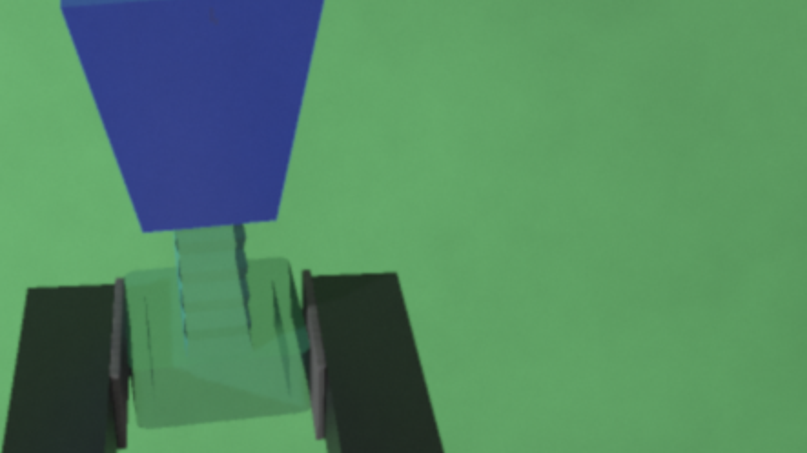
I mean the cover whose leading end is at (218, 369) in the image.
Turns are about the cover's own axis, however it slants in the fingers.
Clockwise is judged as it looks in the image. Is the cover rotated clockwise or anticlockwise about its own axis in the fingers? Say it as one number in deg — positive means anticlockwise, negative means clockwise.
+3.2

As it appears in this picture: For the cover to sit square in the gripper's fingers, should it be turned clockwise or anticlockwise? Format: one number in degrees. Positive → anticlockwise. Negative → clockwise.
-3.2

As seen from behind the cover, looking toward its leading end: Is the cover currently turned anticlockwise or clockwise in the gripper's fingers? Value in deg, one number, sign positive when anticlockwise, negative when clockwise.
+3.2
